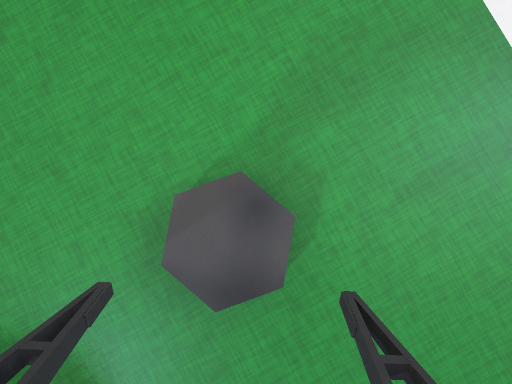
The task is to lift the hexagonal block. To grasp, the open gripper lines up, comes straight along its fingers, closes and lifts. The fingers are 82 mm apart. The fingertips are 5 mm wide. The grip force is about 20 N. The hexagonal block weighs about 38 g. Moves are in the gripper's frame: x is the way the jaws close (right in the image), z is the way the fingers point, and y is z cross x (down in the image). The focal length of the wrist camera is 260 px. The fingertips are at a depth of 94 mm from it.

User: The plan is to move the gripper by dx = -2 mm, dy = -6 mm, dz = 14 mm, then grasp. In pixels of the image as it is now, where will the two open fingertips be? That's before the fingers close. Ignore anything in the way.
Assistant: [123, 249] and [327, 257]

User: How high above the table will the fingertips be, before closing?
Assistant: 24 mm

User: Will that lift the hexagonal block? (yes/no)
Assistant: no
